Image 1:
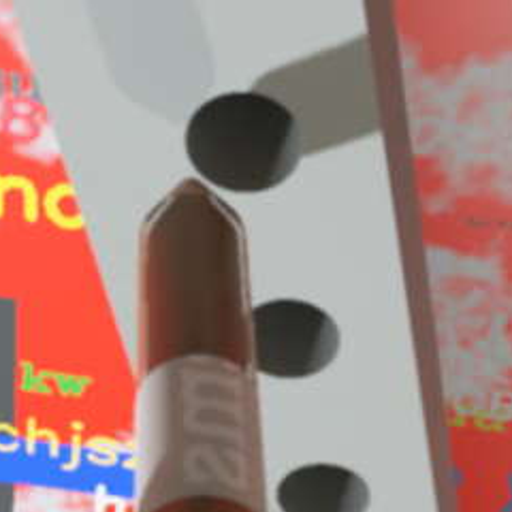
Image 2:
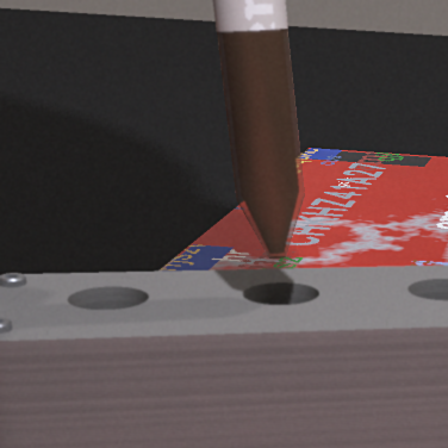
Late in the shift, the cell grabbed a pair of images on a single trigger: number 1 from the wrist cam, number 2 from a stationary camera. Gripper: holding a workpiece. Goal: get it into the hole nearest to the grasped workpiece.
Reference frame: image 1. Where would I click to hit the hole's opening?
(243, 143)

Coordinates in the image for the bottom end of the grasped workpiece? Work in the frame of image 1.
(191, 188)

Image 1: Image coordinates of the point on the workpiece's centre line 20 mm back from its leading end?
(194, 299)

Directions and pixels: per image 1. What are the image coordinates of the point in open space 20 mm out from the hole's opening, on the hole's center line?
(229, 262)

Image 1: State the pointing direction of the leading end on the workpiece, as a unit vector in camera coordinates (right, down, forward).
[-0.03, -0.72, 0.69]

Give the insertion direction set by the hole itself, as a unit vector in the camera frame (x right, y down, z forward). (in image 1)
[0.08, -0.78, 0.62]

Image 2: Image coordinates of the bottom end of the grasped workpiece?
(277, 257)

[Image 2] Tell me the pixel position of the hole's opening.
(281, 293)

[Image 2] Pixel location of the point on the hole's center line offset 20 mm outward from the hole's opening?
(277, 177)

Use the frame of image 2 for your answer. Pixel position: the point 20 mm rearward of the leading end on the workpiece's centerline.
(263, 133)

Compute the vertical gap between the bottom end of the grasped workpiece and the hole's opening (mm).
7.8

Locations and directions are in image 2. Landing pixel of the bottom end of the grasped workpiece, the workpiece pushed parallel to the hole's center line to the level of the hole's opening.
(279, 302)

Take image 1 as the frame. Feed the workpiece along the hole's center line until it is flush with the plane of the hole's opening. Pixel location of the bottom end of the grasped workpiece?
(197, 144)

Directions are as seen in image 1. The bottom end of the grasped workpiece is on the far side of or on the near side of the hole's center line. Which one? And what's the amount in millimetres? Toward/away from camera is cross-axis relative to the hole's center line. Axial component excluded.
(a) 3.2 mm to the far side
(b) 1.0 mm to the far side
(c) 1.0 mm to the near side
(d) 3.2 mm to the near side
b

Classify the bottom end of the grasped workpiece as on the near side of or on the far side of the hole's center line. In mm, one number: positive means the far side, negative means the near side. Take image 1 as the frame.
+1.0

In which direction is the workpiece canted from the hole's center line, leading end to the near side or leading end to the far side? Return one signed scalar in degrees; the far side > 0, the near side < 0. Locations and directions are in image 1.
+6

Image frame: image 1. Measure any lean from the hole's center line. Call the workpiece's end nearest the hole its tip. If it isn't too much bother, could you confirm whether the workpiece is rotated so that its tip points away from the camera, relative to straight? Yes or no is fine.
Yes

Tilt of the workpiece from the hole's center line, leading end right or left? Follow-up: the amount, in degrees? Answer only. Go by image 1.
6 degrees left

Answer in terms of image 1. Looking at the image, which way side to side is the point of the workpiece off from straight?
Left

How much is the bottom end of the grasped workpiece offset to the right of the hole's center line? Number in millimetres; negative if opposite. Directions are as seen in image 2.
-0.4

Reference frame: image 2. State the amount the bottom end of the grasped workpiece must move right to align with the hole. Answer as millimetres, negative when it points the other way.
+0.4
